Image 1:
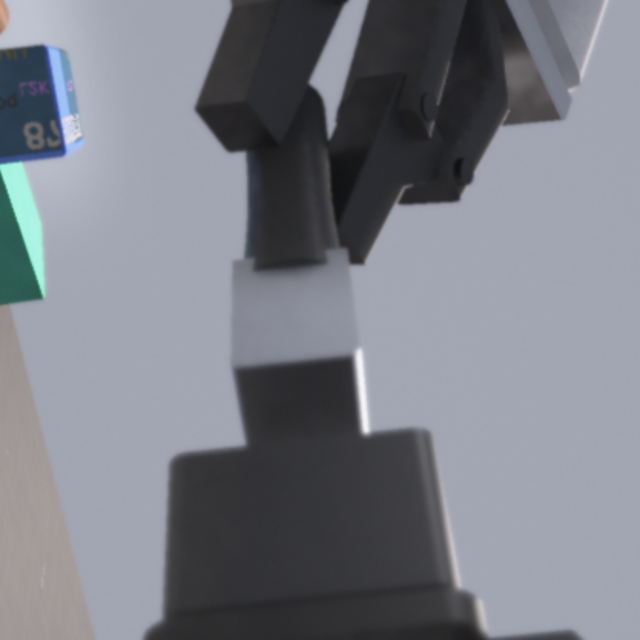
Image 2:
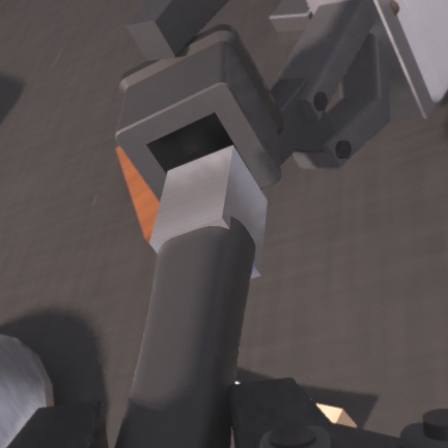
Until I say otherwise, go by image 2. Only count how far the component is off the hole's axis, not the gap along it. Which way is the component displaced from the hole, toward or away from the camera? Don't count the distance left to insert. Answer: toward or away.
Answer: toward
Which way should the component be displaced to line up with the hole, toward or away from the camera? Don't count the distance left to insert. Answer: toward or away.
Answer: away
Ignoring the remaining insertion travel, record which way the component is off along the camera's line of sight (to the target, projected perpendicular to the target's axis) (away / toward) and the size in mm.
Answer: Toward, 2.3 mm
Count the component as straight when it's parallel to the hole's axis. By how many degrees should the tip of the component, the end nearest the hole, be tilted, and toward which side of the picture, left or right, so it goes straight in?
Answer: 5° to the left
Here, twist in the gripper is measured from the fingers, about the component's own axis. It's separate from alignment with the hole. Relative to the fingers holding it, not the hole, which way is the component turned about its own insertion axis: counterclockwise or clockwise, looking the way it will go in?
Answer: Counterclockwise
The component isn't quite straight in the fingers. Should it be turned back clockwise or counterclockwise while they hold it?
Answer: It should be turned back clockwise, 24 degrees.
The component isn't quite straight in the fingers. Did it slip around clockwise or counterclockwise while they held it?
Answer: It slipped around counterclockwise, 24 degrees.
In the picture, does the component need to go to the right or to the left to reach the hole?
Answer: It needs to go to the left.
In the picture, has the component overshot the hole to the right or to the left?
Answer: It has overshot to the right.
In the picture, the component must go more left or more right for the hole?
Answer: More left
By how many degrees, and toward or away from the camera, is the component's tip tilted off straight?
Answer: 3 degrees, toward the camera.
